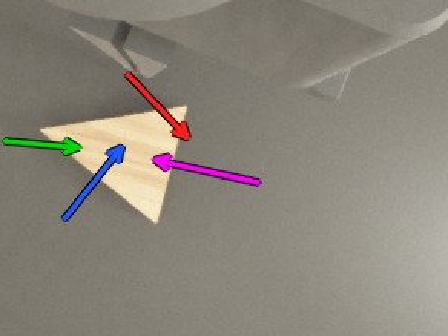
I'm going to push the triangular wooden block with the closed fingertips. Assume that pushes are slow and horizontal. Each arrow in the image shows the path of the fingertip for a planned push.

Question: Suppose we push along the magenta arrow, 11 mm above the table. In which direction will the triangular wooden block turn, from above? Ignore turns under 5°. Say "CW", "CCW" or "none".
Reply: none
